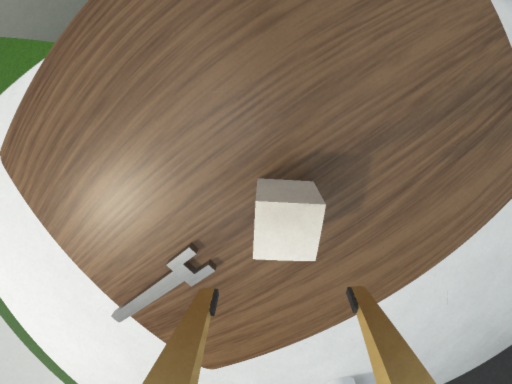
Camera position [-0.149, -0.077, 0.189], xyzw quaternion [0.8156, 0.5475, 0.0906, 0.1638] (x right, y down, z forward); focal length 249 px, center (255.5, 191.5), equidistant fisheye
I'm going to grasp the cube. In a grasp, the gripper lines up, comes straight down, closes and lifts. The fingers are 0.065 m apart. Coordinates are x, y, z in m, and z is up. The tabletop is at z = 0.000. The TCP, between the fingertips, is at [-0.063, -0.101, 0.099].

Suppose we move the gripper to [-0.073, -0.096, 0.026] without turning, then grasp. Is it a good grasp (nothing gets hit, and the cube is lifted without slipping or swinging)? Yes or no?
Yes

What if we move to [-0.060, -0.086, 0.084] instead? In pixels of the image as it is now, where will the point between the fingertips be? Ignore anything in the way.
[310, 269]
